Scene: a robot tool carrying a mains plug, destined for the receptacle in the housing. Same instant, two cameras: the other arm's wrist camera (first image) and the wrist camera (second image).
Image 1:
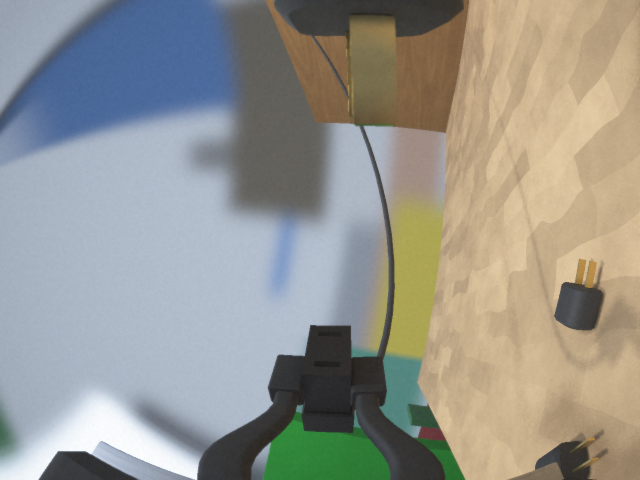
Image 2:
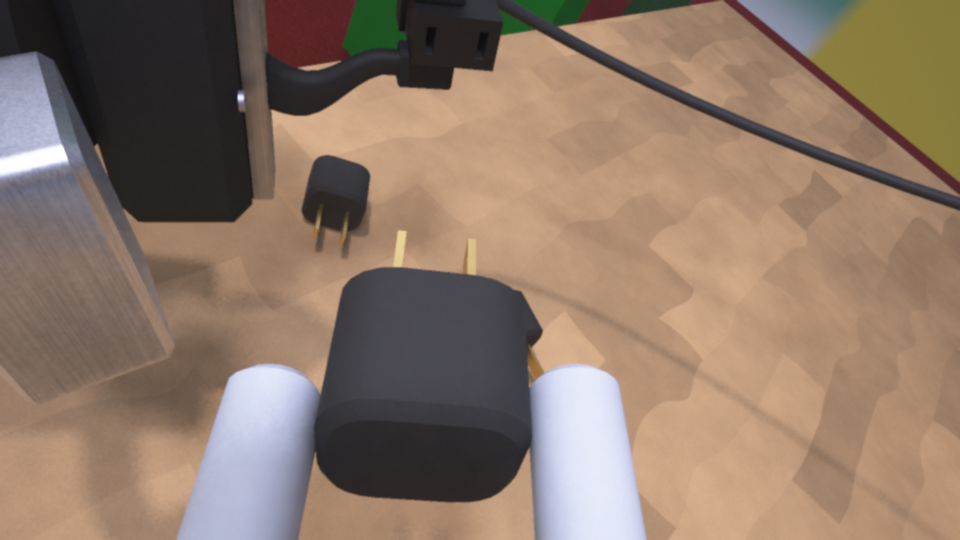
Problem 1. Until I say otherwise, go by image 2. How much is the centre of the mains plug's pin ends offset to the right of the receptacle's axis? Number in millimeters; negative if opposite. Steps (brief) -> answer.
Leading end at (435, 245), receptacle at (456, 43)
Gap along the axis ≈ 59.4 mm
Pushed straight in, it lands at (410, 74)
Its miss has a component of 51.4 px to the left
Scale that way ≈ 4.09 px/mm
Offset = 51.4 / 4.09 = 12.6 mm
Answer: -12.6
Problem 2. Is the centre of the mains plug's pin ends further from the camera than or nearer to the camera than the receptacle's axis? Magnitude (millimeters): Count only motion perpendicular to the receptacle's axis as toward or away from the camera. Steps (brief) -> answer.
Image 2: leading end at (435, 245), receptacle at (456, 43)
Image 1: leading end at (369, 120), receptacle at (328, 348)
Let g be the gap along the axis, d the offset away from image 2's camera, and s the offset to the right in image 2
s ≈ -12.6 mm
In image 2 it looks 32.9 mm out along the axis: 0.48 g + 0.87 d + 0.07 s = 32.9
In image 1 it looks 35.0 mm out along the axis: 0.72 g + 0.16 d + 0.68 s = 35.0
Solving: g = 59.1 mm, d = 6.2 mm
Answer: Further, 6.2 mm
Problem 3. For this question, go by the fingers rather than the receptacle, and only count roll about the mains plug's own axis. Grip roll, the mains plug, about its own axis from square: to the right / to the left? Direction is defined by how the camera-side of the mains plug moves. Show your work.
Across its leading end, its midline runs from (397, 241) to (473, 249)
Square in the fingers, that would run from (397, 245) to (474, 245)
So it's rolled about 9° to the right
Answer: Right
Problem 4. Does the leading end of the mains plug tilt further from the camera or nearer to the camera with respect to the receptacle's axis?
Further
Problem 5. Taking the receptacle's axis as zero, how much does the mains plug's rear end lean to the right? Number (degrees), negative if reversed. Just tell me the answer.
-9
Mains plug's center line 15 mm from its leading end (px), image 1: (367, 34)
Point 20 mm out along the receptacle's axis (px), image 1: (326, 290)
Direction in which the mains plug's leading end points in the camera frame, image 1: [0.05, 0.86, 0.52]
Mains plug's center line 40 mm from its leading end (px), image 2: (421, 445)
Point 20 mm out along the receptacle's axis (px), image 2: (468, 88)
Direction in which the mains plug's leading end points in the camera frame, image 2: [0.00, -0.73, 0.68]
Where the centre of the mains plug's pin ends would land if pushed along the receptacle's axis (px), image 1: (362, 374)
